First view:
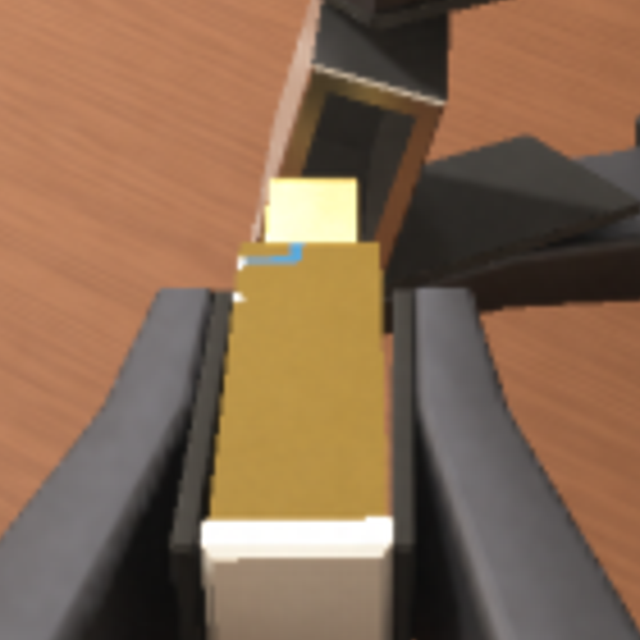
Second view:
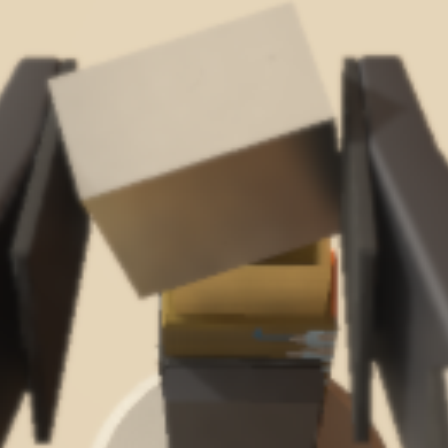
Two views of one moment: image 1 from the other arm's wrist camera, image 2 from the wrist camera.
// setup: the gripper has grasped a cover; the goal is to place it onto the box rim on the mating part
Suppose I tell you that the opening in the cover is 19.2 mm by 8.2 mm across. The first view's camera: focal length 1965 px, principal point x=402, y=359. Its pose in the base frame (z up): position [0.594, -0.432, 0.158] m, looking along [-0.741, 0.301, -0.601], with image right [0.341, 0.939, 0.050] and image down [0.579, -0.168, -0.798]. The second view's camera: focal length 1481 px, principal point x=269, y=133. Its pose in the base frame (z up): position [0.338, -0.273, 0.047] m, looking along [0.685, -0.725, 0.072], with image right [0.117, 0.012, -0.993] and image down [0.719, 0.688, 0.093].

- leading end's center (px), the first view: x=342, y=193
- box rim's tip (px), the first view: x=316, y=277
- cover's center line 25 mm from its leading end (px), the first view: x=358, y=61
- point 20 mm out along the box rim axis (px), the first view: x=319, y=181
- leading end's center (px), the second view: x=229, y=214
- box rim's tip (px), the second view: x=251, y=239
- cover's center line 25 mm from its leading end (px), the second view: x=195, y=116
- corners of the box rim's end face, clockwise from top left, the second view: x=173, y=210, x=330, y=211, x=331, y=269, x=171, y=268
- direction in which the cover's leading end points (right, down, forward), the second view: [0.10, 0.41, 0.91]
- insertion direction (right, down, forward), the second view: [-0.02, 0.46, 0.89]
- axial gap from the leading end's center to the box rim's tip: 12 mm
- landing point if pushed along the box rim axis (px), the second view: x=229, y=257
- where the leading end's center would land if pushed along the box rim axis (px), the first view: x=342, y=251
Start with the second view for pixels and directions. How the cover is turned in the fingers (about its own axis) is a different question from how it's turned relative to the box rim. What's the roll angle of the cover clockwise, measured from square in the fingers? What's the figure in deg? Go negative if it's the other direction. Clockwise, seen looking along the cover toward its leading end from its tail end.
-17
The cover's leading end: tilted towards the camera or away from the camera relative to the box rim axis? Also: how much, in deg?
away, 4°
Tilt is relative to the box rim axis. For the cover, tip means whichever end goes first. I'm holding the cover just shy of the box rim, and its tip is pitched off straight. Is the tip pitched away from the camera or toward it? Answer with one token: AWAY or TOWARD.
AWAY
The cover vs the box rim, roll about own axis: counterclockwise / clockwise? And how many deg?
counterclockwise, 17°
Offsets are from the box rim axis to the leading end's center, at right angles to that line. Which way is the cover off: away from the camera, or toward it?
toward
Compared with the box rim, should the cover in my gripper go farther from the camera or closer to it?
It should go farther from the camera.
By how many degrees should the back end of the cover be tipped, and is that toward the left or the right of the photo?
7°, toward the right.
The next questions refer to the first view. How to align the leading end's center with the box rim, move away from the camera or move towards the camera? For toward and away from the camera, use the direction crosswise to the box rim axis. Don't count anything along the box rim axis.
away
